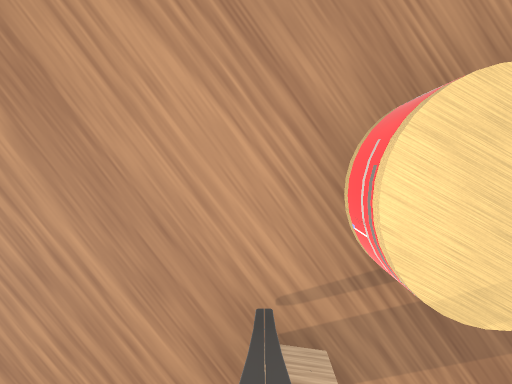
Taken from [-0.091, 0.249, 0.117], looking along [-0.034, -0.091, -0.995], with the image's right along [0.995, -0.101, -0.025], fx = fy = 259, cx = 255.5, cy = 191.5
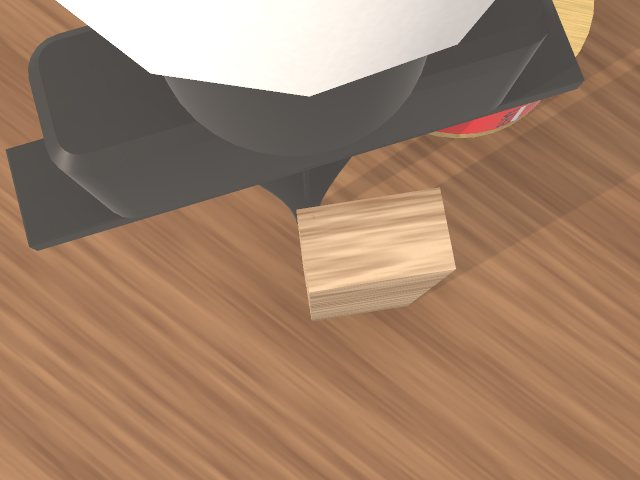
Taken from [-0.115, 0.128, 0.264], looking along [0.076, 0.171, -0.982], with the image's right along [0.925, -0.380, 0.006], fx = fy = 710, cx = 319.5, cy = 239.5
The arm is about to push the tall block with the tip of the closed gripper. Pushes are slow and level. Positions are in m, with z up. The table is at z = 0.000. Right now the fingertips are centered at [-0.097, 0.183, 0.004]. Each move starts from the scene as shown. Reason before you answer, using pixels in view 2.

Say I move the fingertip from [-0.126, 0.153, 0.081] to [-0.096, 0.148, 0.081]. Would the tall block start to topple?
Center of mass: [363, 267]
Path: [239, 298] to [355, 273]
The push is 0.081 m up, and the edge of the base is 0.019 m past the center of mass.
Tipping takes table friction over about 0.2, and most tables have more.
Answer: Yes.

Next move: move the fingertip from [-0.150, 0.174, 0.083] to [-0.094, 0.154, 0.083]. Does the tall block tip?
Center of mass: [363, 267]
Path: [123, 260] to [353, 247]
The push is 0.083 m up, and the edge of the base is 0.018 m past the center of mass.
Tipping takes table friction over about 0.2, and most tables have more.
Answer: Yes
